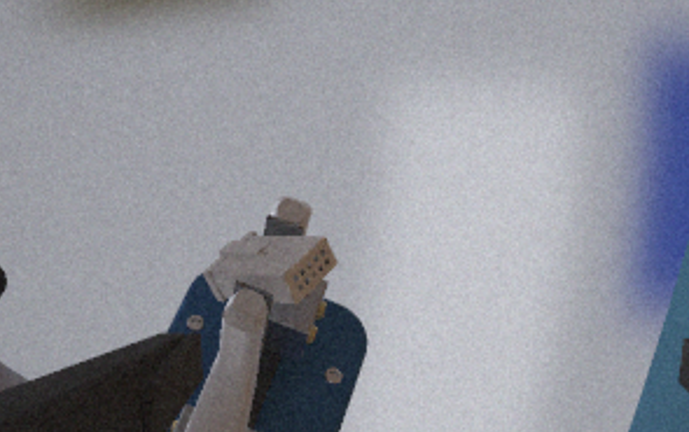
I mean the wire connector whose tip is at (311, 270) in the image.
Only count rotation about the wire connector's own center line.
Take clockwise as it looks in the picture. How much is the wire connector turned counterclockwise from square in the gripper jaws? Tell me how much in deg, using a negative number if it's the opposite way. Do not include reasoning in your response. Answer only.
-16
